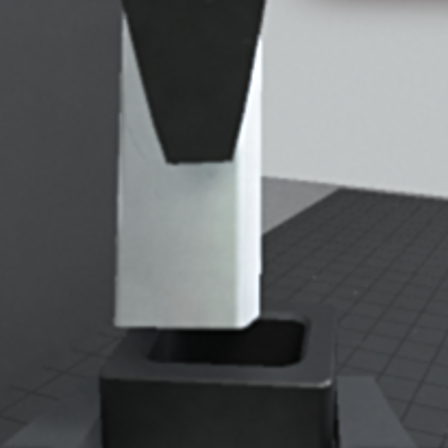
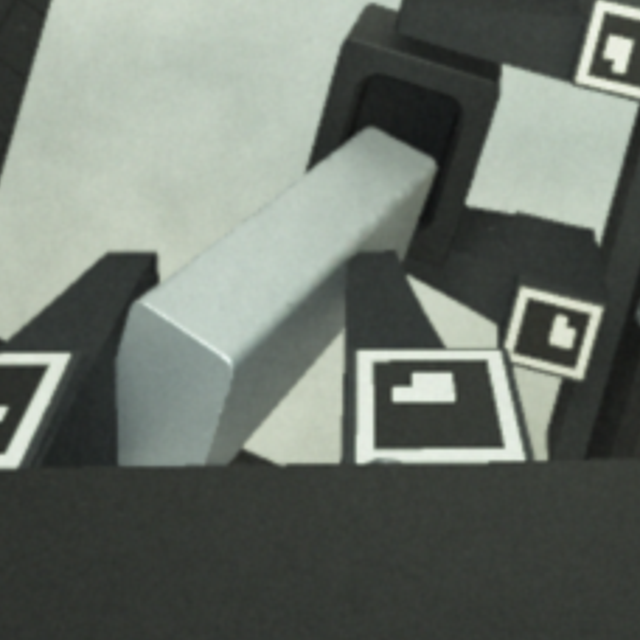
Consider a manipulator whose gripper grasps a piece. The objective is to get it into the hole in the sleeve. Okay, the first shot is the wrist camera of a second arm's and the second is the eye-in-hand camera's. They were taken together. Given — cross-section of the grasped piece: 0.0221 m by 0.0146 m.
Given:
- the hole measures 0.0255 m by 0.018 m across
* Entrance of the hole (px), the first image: (230, 335)
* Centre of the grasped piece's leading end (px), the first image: (189, 320)
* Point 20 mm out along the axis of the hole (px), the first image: (229, 225)
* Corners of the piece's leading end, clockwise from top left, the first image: (110, 326), (142, 312), (260, 313), (243, 328)
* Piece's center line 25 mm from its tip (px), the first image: (192, 175)
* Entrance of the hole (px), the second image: (394, 154)
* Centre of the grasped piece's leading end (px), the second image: (383, 196)
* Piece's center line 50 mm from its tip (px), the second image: (216, 353)
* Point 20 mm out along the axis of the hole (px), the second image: (377, 208)
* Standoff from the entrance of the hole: 0.27 cm
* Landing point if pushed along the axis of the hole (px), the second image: (385, 189)
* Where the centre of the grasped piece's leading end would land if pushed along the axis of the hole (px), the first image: (190, 334)

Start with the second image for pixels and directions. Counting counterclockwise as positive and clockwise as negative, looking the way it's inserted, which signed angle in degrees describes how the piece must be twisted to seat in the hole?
3°

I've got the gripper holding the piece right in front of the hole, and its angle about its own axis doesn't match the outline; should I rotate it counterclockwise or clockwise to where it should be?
Rotate it 3° counterclockwise.

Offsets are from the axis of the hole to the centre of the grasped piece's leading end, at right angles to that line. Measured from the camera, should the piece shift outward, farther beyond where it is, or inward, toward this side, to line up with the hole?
Inward

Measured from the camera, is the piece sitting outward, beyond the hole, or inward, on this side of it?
Outward

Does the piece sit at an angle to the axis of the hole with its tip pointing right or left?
Right

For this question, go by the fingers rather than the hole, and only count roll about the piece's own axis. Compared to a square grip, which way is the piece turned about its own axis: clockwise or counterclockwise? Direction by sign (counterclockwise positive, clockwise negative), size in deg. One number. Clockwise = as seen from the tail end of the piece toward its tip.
-18

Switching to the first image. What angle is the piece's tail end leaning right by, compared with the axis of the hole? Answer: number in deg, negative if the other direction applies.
1
